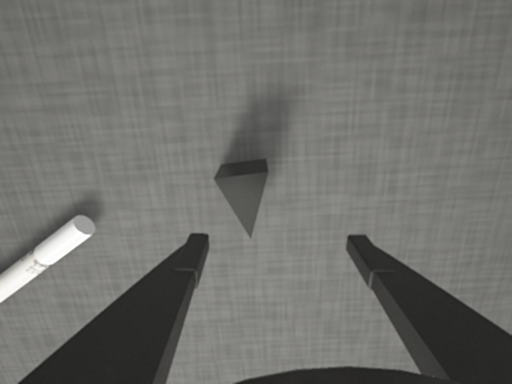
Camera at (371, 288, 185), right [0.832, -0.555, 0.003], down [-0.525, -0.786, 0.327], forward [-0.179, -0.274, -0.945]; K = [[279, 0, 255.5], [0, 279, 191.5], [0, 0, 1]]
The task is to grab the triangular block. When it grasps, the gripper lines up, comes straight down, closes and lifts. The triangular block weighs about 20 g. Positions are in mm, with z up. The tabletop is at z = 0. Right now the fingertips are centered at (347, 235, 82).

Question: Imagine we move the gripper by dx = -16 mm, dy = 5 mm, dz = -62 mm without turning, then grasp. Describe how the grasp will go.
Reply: It's held firmly, and lifts cleanly.
